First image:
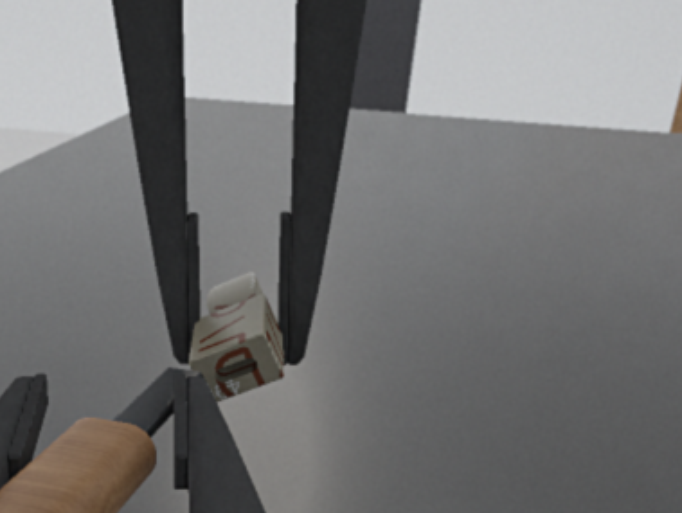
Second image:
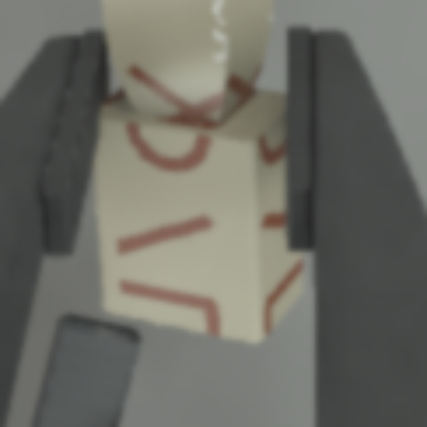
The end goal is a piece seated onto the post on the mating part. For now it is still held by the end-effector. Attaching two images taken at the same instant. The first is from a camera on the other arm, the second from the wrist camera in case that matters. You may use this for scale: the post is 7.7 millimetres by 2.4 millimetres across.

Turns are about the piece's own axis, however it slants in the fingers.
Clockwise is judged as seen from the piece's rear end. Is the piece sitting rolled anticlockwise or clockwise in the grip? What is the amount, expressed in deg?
clockwise, 23°
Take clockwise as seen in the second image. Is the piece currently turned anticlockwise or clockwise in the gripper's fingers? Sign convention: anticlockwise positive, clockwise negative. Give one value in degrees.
-23
